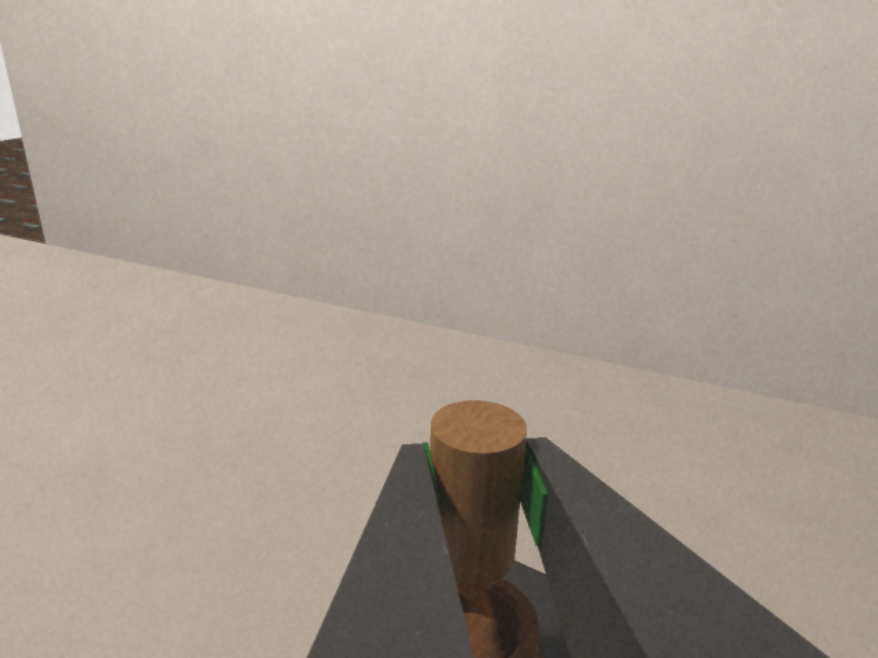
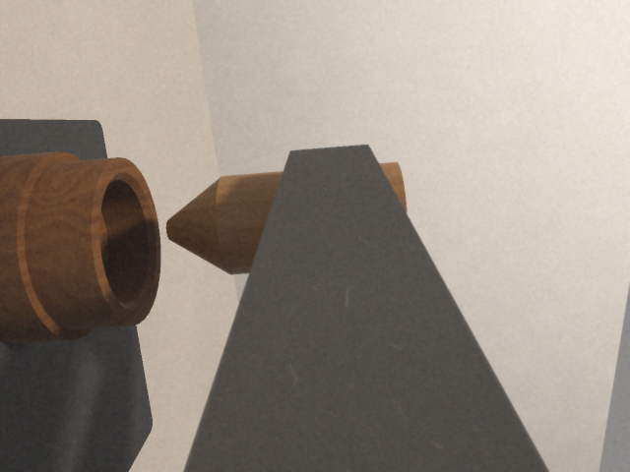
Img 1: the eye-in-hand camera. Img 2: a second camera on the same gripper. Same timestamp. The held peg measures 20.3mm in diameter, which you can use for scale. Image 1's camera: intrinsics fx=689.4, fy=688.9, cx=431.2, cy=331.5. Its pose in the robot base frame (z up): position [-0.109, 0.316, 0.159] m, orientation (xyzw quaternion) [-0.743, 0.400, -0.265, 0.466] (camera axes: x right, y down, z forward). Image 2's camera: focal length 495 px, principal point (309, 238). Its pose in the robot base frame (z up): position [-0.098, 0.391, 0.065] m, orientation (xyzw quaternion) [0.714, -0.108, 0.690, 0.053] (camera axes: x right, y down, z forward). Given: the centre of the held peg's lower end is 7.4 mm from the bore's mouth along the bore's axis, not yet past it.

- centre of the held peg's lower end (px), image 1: (469, 591)
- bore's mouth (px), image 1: (468, 621)
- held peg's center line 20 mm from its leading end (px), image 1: (472, 525)
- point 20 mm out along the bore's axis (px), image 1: (472, 558)
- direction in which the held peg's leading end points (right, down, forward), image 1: [-0.02, 0.90, 0.43]
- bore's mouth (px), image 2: (131, 241)
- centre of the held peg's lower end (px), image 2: (169, 229)
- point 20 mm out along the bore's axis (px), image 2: (229, 234)
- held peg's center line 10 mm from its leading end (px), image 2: (217, 226)
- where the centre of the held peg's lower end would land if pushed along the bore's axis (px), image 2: (134, 232)
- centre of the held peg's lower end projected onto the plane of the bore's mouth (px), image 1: (467, 613)

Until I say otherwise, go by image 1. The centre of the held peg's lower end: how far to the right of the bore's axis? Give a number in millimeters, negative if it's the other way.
-0.4

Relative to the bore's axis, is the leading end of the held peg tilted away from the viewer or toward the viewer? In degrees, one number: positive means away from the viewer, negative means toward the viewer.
0

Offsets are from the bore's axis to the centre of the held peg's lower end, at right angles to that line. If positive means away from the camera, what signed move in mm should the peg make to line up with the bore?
-2.3 mm
